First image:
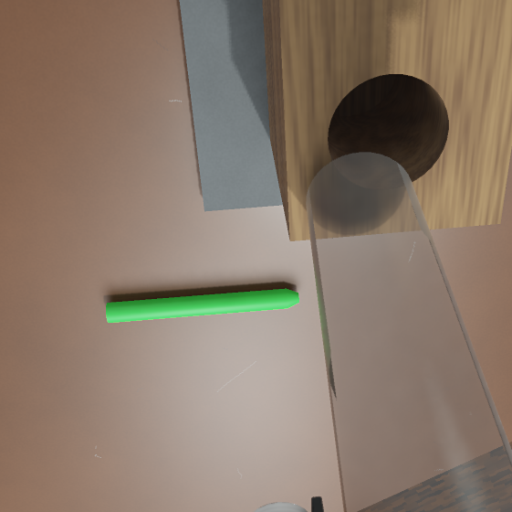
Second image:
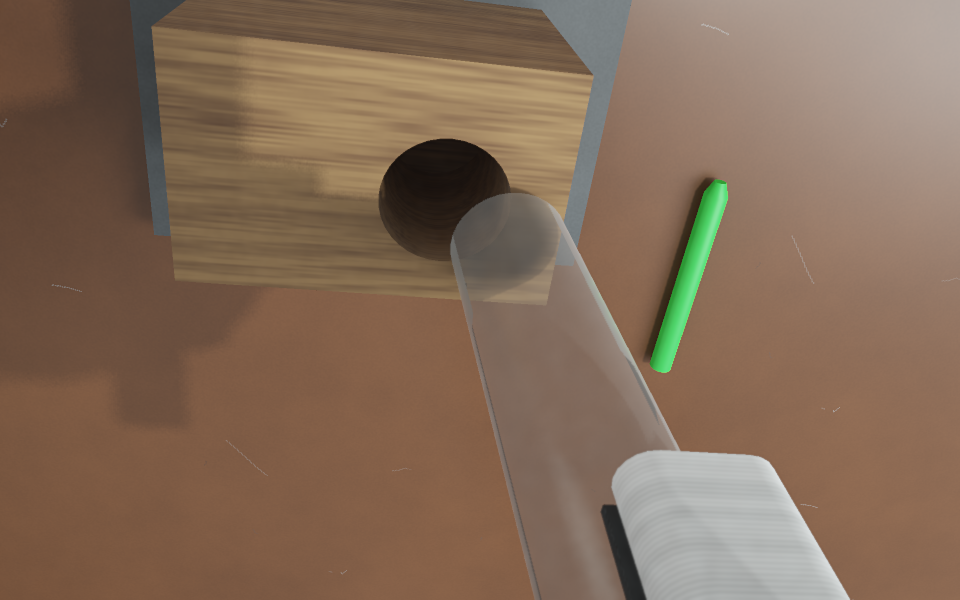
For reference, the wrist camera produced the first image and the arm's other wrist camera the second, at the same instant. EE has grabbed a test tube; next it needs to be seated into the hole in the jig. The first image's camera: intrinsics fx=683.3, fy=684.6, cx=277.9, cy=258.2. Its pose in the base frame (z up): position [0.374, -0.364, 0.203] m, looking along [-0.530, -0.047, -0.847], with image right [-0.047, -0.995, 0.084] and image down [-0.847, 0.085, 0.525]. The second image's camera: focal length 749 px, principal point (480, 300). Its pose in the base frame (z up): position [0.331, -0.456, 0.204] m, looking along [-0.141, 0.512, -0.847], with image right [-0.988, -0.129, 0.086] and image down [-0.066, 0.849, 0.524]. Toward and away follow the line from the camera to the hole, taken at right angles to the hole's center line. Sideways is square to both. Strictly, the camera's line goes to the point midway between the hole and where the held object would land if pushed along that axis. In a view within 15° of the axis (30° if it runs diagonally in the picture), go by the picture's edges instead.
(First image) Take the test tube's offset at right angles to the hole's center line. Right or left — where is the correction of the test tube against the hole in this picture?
Right
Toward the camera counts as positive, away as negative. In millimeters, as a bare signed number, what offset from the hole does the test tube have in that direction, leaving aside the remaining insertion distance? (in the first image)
-9.2
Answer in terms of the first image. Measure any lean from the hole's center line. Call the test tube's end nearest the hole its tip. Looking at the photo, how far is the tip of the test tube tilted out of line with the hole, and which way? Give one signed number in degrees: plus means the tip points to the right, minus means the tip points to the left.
5°
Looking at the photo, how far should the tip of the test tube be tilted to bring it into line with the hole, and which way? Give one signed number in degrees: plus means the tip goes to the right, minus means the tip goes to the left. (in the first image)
-5°
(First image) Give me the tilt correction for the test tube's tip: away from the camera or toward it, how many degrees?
Away from the camera, 3°
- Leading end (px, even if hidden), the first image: (359, 198)
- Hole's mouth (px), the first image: (388, 134)
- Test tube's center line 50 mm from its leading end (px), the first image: (399, 362)
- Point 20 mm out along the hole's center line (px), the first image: (412, 174)
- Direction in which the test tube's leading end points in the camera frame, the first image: [-0.03, -0.60, 0.80]
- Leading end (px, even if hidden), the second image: (507, 243)
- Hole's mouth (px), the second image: (445, 202)
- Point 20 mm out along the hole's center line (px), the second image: (450, 250)
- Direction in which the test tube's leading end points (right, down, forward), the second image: [-0.16, -0.57, 0.80]
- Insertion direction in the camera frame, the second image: [-0.09, -0.52, 0.85]
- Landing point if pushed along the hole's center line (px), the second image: (506, 237)
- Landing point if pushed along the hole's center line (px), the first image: (357, 192)
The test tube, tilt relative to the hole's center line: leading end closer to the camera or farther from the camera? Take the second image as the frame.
Closer
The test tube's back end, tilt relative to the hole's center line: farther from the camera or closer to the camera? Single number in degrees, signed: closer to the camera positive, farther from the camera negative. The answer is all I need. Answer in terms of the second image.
-4
